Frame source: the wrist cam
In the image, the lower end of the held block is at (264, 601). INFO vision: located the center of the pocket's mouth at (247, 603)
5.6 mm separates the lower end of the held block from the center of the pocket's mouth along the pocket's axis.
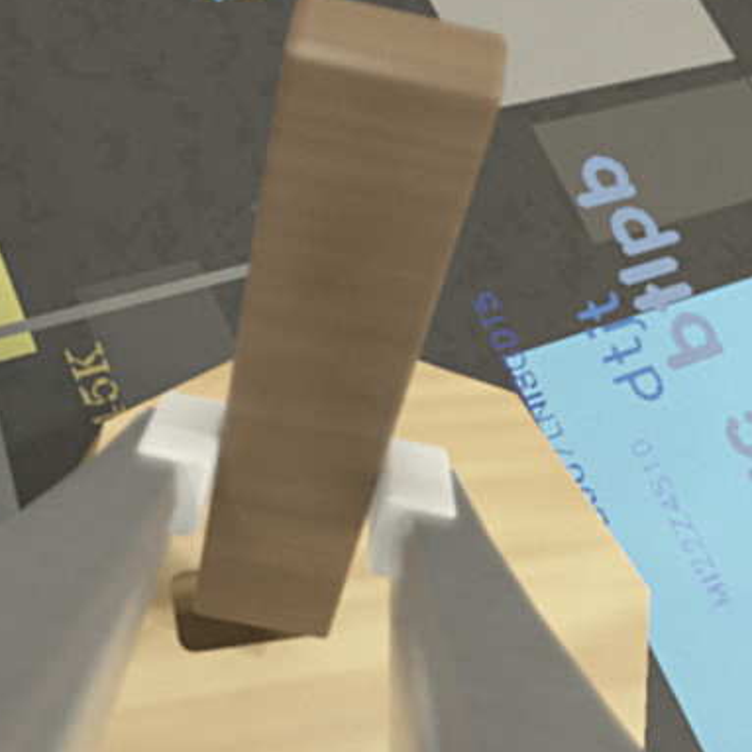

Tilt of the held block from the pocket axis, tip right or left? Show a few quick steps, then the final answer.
Tip at (264, 601)
50 mm back along its center line: (331, 323)
If it were straight, that would be at (449, 439)
The difference has a component of 108.9 px left
At about 10.86 px/mm, that's 108.9 / 10.86 = 10.0 mm
Its rear end leans asin(10.0 / 50) = 12° that way, so its tip points right
Final answer: right
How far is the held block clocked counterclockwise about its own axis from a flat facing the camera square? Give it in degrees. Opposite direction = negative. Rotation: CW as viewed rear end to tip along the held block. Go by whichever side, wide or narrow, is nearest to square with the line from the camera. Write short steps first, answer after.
Across its tip, its midline runs from (203, 588) to (325, 613)
Square to the camera, that would run from (204, 586) to (325, 615)
So it's rolled about 2° counterclockwise
Final answer: 2
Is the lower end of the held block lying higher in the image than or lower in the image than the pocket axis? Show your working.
Tip at (264, 601), pocket at (247, 603)
Gap along the axis ≈ 5.6 mm
Pushed straight in, it lands at (249, 614)
Its miss has a component of 10.0 px toward the bottom of the picture
Scale that way ≈ 8.56 px/mm
Offset = 10.0 / 8.56 = 1.2 mm
Final answer: lower
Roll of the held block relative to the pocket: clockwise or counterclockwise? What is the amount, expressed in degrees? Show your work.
Across its tip, its midline runs from (203, 588) to (325, 613)
Matched to the pocket, that would run from (203, 612) to (324, 590)
So it's rolled about 24° clockwise
Final answer: clockwise, 24°
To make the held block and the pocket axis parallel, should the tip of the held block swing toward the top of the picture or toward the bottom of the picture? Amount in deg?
up, 12°
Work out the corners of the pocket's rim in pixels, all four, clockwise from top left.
(167, 572), (310, 556), (326, 634), (180, 655)
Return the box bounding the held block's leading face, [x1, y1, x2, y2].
[198, 566, 329, 636]
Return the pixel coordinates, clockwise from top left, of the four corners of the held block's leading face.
(208, 566), (329, 591), (322, 636), (198, 611)
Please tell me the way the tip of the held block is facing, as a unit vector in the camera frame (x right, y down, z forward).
[-0.17, 0.68, 0.71]
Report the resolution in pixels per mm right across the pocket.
8.3
